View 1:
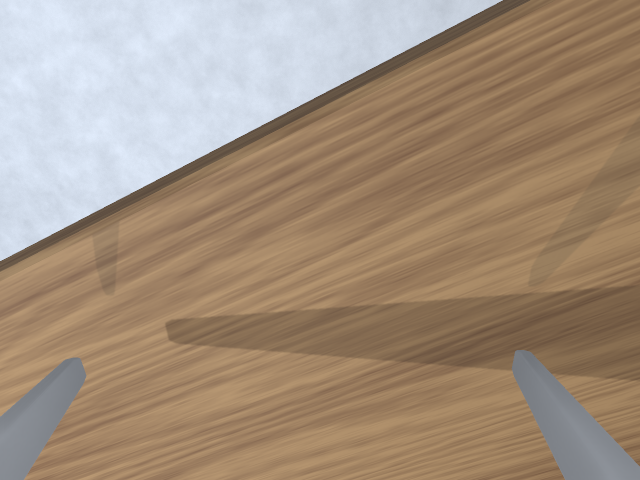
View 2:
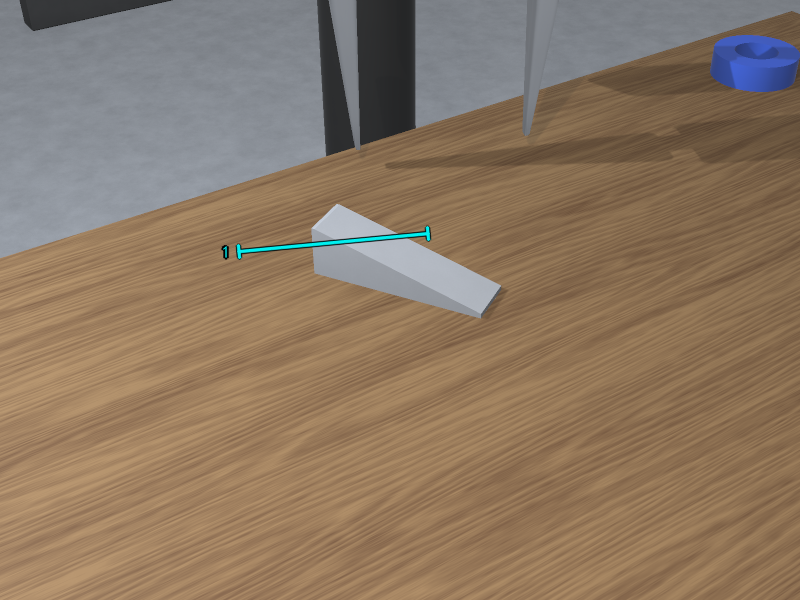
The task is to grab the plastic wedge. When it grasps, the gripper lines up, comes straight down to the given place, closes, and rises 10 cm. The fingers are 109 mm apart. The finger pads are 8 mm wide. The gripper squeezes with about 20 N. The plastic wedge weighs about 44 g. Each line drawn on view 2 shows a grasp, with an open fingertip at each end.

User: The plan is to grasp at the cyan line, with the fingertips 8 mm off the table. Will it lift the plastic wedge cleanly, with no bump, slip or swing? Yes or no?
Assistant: No
